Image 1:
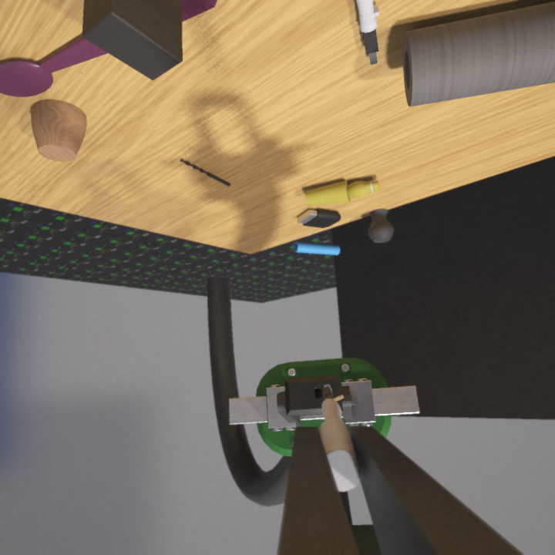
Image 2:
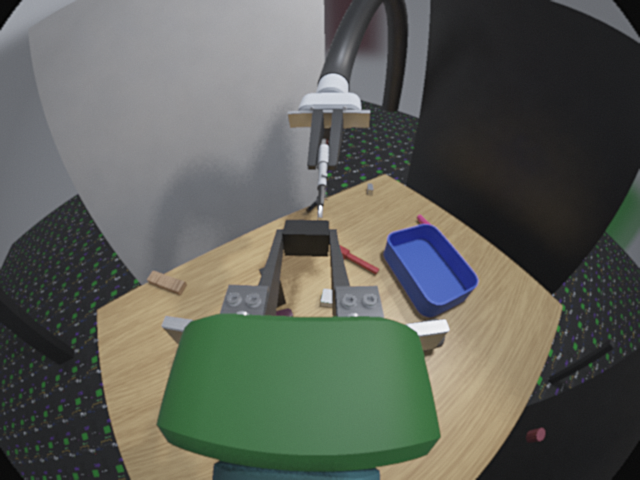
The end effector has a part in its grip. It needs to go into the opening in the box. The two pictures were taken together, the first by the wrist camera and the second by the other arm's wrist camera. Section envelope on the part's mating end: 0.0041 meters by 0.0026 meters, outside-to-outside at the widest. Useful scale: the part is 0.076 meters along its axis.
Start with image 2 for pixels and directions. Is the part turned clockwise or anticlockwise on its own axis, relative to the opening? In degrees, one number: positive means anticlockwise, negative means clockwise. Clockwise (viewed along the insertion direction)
20
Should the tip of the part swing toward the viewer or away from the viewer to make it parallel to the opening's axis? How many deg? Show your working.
Tip at [319, 219]
50 mm back along its center line: [322, 168]
If it were straight, that would be at [321, 185]
The difference has a component of 18.8 px toward the viewer
At about 1.11 px/mm, that's 18.8 / 1.11 = 16.9 mm
Its back end leans asin(16.9 / 50) = 20° that way, so its tip points away from the viewer
So: Toward, 20 deg
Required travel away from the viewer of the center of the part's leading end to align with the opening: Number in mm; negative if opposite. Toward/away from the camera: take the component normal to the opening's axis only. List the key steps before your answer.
Tip at [319, 219], opening at [311, 229]
Gap along the axis ≈ 13.2 mm
Pushed straight in, it lands at [319, 231]
Its miss has a component of 0.7 px away from the viewer
Scale that way ≈ 1.31 px/mm
Offset = 0.7 / 1.31 = 0.5 mm
So: -0.5
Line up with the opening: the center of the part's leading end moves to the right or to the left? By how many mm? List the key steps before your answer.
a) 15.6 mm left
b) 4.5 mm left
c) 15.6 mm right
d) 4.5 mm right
Tip at [319, 219], opening at [311, 229]
Gap along the axis ≈ 13.2 mm
Pushed straight in, it lands at [319, 231]
Its miss has a component of 7.3 px to the right
Scale that way ≈ 1.63 px/mm
Offset = 7.3 / 1.63 = 4.5 mm
So: b
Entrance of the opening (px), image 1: [318, 393]
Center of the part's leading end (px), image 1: [327, 388]
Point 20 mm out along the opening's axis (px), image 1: [317, 390]
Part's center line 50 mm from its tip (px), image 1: [335, 432]
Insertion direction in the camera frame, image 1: [0.11, 0.31, 0.94]
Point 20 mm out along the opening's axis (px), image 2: [313, 212]
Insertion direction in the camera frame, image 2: [-0.04, 0.63, -0.78]
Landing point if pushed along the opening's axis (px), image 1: [327, 390]
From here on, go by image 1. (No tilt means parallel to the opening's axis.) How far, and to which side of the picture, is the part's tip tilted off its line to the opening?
2° to the left
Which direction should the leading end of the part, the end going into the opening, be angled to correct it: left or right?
right
